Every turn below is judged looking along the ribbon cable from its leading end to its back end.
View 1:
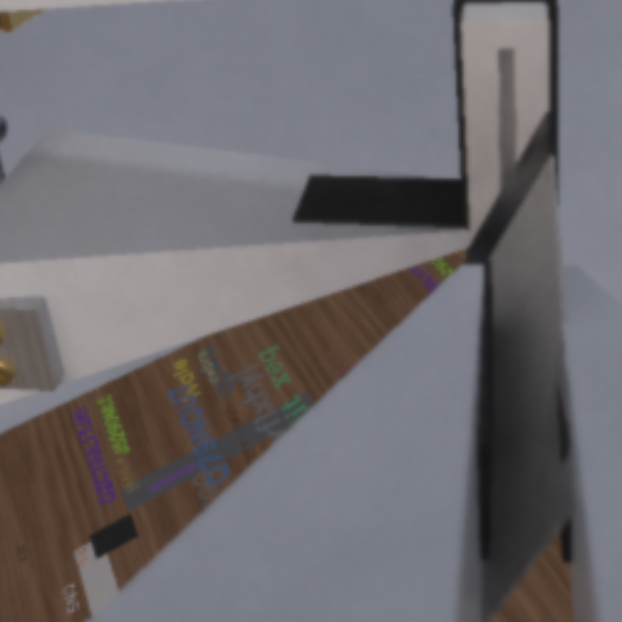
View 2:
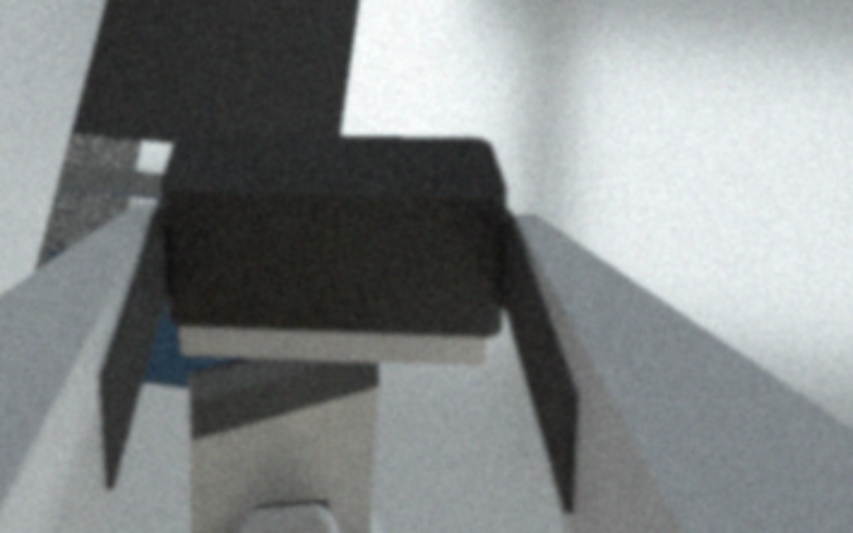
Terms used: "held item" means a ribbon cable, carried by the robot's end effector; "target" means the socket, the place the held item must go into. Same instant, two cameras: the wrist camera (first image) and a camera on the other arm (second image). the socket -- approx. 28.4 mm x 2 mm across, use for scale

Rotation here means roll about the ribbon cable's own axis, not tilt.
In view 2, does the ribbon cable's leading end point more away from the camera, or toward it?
toward
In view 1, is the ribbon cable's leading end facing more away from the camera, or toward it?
away
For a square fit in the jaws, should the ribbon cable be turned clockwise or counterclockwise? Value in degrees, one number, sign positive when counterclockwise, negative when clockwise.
-26.0
